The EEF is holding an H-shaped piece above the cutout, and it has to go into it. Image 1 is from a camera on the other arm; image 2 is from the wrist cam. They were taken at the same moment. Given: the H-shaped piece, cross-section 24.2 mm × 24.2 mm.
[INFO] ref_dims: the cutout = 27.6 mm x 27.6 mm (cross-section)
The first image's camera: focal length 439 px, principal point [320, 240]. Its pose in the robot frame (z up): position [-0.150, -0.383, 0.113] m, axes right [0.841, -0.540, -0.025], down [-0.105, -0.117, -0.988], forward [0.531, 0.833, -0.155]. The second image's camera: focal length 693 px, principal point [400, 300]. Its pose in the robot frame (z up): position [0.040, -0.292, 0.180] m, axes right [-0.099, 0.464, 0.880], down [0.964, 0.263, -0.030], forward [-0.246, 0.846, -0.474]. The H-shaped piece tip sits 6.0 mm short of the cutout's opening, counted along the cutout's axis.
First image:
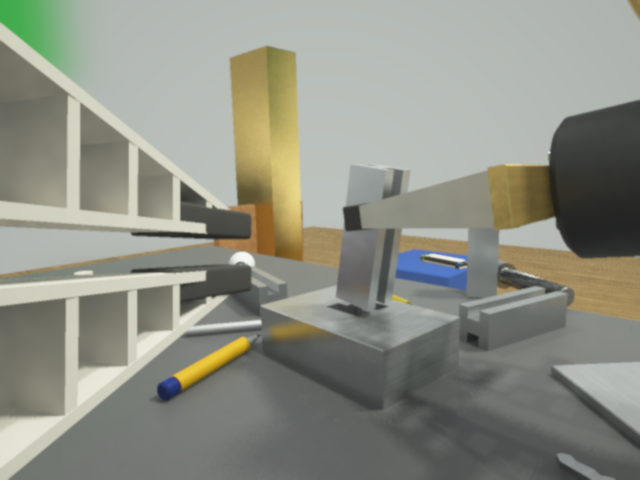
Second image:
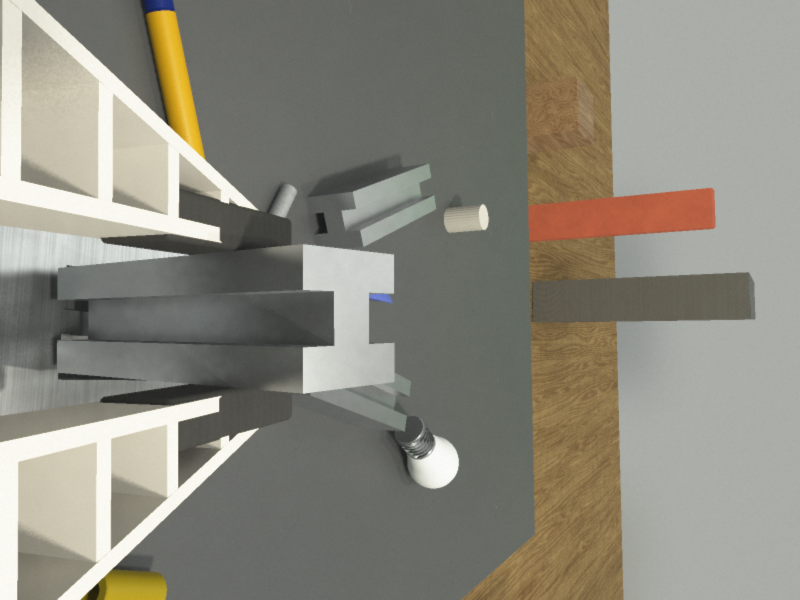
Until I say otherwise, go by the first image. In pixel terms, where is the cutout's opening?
[357, 306]

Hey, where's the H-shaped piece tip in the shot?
[363, 299]

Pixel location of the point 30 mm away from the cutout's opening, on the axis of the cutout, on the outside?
[356, 258]

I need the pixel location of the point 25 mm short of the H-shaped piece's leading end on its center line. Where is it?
[368, 260]

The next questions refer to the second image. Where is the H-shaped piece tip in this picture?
[106, 319]

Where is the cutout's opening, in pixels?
[110, 326]

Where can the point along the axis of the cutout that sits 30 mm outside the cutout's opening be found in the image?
[197, 324]

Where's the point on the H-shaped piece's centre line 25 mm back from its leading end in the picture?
[167, 319]

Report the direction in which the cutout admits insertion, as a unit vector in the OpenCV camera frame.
[-0.88, 0.03, 0.47]

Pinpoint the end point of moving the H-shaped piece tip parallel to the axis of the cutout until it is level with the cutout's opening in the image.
[90, 320]

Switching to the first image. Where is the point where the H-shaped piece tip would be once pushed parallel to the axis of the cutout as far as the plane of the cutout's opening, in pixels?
[363, 308]

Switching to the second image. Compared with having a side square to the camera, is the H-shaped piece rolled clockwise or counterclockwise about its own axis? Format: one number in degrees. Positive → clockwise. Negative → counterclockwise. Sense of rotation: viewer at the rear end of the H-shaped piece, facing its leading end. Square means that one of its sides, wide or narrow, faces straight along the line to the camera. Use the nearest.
0

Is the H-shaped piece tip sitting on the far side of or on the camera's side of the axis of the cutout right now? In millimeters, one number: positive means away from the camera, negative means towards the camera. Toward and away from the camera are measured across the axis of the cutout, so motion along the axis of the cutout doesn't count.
-6.0

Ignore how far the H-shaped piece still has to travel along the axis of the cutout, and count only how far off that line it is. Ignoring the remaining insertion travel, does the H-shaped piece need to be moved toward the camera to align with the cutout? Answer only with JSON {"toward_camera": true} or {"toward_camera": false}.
{"toward_camera": false}

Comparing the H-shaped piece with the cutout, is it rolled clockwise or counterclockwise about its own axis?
Counterclockwise

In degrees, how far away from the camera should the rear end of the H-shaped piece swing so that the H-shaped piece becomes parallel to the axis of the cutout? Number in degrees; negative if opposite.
9

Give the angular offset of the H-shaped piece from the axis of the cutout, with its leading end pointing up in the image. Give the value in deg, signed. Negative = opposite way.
1

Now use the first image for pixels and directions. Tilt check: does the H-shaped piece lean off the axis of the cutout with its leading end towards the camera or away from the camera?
Away

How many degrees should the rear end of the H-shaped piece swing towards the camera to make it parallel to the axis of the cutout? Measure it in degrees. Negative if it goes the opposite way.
-5

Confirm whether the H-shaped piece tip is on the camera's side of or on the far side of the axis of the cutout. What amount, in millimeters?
4.9 mm to the camera's side

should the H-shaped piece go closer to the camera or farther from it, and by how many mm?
farther from the camera, 4.9 mm

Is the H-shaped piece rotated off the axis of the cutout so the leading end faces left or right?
Left

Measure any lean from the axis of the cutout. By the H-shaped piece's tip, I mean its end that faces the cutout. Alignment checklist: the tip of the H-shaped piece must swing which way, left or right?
right
